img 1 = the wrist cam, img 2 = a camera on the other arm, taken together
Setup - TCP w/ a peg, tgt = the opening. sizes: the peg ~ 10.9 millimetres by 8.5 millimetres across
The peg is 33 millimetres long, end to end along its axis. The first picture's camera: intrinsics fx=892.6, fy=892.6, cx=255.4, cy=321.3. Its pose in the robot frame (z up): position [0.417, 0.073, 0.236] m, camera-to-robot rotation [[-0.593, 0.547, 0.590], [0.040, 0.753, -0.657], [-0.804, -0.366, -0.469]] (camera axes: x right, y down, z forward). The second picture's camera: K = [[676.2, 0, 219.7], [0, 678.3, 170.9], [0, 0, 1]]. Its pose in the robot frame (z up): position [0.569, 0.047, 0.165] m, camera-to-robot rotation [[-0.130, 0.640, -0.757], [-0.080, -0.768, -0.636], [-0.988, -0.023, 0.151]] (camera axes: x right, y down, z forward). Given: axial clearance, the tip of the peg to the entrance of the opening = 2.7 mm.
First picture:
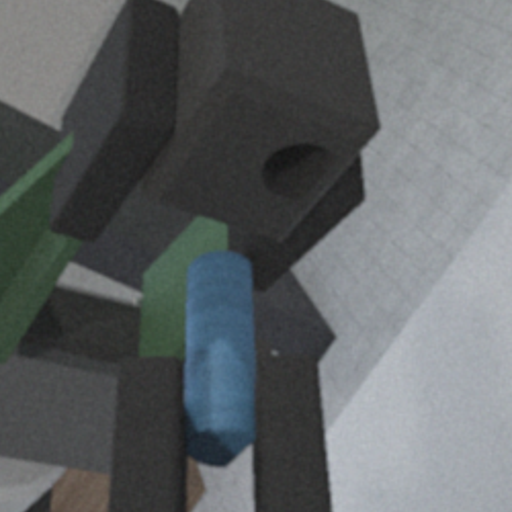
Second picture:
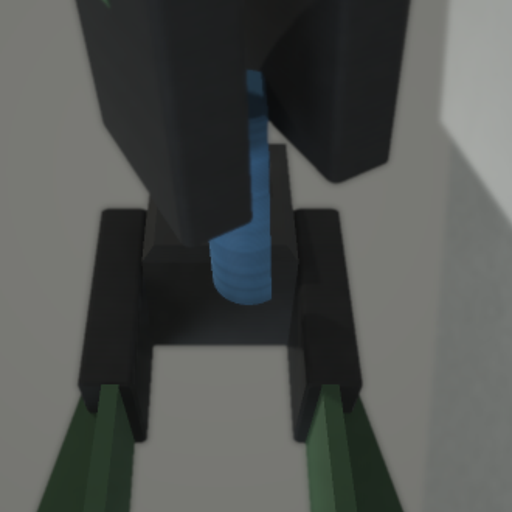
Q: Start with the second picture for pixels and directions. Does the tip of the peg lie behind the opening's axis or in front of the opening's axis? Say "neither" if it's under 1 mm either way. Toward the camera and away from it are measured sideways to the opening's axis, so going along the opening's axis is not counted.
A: in front
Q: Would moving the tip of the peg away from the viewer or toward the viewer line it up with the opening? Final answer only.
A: away
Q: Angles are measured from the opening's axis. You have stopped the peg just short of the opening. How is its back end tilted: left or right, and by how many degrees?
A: Left, 3.8°
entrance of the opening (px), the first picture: (300, 172)
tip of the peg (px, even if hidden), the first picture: (220, 271)
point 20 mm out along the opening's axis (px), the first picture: (313, 281)
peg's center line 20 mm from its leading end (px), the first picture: (222, 372)
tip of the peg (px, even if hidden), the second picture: (249, 276)
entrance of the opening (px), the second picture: (251, 178)
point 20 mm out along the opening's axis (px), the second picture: (255, 88)
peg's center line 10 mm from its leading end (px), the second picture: (246, 231)
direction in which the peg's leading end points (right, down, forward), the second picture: [0.06, 0.74, 0.67]
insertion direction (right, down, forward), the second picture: [0.00, 0.71, 0.71]
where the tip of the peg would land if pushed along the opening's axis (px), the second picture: (248, 287)
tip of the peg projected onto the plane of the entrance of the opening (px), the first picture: (220, 259)
